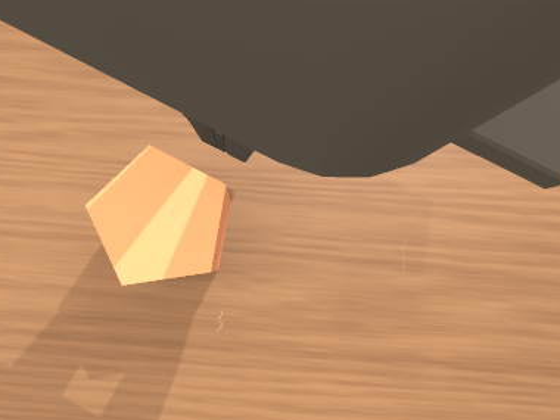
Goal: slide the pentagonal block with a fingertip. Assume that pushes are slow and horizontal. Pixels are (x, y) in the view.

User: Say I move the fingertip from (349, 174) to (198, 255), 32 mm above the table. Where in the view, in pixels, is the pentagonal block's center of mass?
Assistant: (169, 223)

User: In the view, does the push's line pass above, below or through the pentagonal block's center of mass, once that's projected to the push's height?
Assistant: Below it

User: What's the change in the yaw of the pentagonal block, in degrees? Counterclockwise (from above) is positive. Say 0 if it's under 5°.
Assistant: -21
